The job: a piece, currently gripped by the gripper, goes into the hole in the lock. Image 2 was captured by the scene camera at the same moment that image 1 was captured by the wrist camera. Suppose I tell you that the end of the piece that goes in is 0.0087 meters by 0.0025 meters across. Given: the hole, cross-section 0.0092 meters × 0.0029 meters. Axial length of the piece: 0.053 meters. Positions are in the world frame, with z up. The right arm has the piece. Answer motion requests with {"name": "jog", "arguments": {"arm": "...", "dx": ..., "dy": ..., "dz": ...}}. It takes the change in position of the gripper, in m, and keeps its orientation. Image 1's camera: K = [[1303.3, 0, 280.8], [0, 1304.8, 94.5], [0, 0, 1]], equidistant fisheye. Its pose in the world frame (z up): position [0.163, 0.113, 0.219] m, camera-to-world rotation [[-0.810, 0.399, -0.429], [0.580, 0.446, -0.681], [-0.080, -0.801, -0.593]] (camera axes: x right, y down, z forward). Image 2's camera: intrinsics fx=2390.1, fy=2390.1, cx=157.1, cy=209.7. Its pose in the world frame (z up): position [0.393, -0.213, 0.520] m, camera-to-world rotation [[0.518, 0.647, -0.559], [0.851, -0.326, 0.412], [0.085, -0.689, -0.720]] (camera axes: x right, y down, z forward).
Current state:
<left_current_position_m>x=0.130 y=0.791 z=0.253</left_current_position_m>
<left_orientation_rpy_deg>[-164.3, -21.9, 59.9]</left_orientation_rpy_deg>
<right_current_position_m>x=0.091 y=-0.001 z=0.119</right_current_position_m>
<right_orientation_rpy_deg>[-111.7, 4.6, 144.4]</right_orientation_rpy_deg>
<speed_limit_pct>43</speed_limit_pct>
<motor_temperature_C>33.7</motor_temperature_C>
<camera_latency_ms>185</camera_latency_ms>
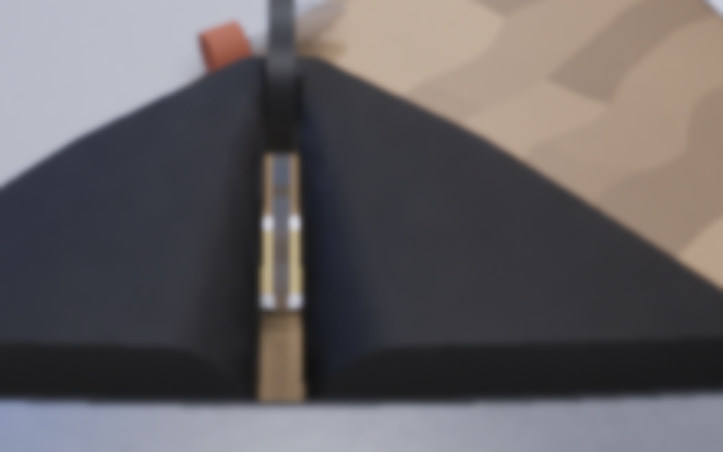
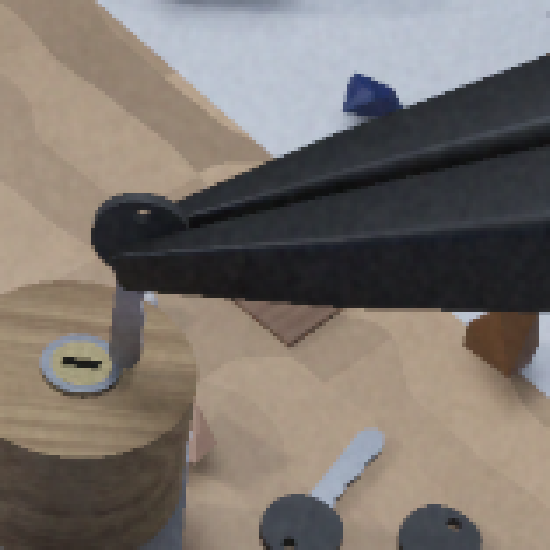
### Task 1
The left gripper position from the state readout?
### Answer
x=0.130 y=0.791 z=0.253
